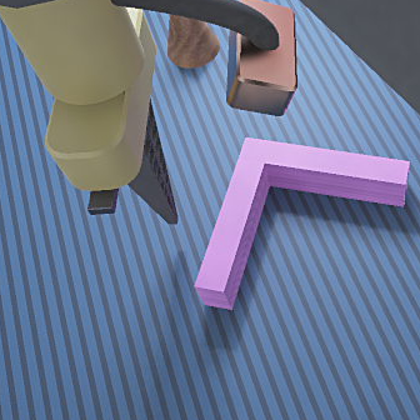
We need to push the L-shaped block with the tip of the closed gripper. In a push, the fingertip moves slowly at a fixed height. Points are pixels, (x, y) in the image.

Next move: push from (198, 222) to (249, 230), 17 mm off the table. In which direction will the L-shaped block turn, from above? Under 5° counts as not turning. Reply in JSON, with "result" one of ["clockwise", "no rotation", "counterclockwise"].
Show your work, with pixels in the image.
In the image, it goes mostly right.
The center of mass is at (285, 198).
The push's line passes below the center of mass.
Pushing right, below the center of mass, turns it counterclockwise.
Answer: {"result": "counterclockwise"}
